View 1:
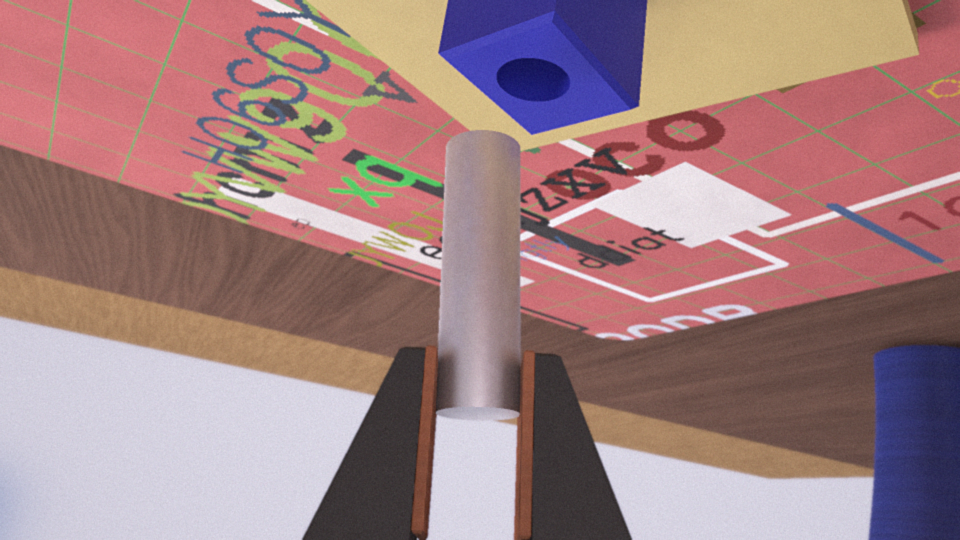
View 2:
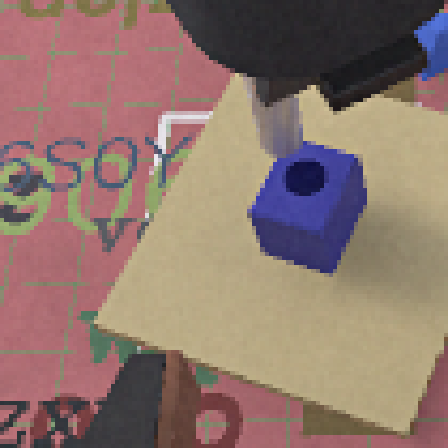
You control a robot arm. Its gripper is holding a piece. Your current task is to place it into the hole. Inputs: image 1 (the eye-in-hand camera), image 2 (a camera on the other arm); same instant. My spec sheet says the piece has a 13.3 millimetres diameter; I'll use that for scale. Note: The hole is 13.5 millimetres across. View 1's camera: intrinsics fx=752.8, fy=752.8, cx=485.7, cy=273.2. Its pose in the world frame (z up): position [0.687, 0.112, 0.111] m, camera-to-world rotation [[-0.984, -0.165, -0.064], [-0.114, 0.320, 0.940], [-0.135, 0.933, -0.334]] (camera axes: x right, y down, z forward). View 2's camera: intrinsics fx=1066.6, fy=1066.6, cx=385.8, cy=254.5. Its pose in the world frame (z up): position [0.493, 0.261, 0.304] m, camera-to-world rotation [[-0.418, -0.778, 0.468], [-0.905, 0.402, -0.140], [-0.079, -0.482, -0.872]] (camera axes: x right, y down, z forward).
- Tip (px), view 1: (483, 149)
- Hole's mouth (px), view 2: (305, 177)
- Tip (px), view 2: (281, 137)
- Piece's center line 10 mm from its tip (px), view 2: (278, 120)
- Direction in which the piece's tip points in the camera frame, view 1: [0.02, -0.94, 0.34]

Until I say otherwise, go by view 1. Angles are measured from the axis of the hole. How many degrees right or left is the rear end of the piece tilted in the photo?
6.8° right.

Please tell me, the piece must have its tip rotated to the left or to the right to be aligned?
To the right.
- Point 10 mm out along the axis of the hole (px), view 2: (300, 159)

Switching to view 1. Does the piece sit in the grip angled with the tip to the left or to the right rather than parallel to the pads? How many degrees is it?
1.7° left
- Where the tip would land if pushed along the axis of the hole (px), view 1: (493, 81)
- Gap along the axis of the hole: 14.2 mm
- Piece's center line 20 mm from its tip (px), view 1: (481, 253)
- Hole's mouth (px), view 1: (533, 80)
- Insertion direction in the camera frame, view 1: [0.13, -0.93, 0.33]

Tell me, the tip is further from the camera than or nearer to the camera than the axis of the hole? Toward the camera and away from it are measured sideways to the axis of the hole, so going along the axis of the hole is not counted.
Further

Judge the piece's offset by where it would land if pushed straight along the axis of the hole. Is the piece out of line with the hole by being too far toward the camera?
No
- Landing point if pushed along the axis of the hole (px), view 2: (289, 164)
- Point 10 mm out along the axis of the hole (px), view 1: (526, 128)

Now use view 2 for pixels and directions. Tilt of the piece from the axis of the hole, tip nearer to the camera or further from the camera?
Further

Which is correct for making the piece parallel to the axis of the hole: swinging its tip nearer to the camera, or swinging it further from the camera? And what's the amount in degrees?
6.5° nearer
